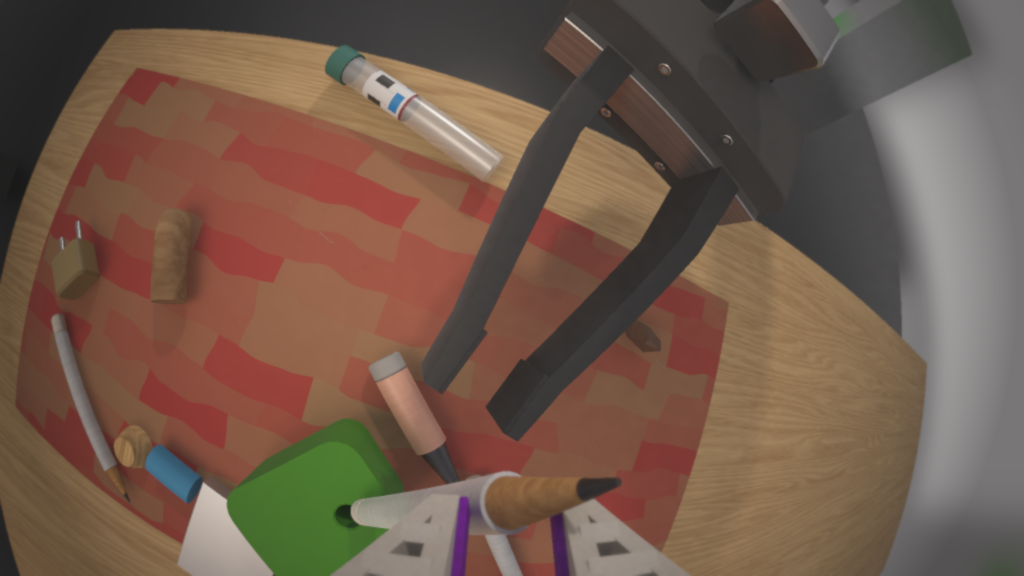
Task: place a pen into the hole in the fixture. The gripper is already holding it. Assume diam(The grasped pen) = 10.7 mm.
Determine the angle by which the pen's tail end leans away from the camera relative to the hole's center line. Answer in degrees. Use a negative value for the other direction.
-30
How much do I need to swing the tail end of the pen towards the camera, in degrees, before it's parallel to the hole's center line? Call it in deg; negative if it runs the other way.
-30
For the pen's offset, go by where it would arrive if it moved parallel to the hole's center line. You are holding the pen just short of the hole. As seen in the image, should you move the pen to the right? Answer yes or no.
No
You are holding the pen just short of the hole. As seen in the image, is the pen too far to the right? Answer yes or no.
Yes
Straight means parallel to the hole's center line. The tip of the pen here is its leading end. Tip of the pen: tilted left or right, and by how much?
Left by 12°
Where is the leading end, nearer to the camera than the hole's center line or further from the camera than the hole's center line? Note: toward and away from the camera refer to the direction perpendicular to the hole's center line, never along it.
Nearer
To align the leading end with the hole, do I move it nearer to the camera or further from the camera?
Further
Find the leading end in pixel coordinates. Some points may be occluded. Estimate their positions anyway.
[363, 512]
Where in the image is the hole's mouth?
[348, 517]
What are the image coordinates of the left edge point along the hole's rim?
[334, 513]
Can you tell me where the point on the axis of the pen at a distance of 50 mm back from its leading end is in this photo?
[406, 511]
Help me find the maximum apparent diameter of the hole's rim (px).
28 px
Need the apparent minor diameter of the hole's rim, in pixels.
23 px
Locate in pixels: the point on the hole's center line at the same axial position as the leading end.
[347, 522]
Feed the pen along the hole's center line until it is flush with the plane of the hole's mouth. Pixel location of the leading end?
[364, 506]
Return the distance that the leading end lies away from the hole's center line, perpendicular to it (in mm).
9 mm
